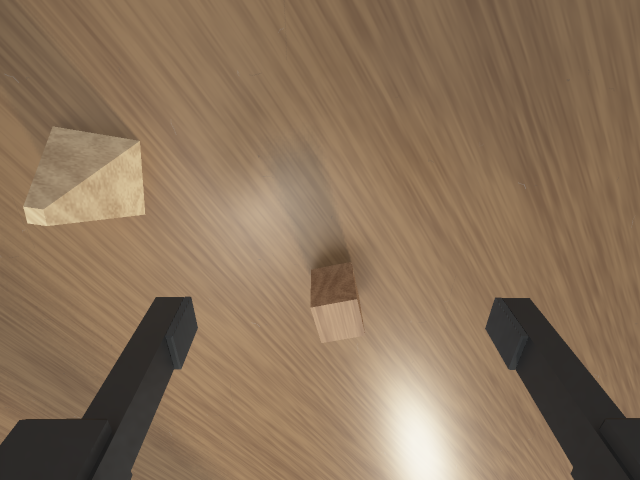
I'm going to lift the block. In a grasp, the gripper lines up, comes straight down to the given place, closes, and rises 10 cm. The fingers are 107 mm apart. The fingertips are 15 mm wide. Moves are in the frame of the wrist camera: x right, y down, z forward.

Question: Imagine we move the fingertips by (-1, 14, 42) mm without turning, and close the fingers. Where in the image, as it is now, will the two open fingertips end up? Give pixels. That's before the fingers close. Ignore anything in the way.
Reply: (224, 323) and (446, 323)

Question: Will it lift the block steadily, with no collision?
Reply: No.
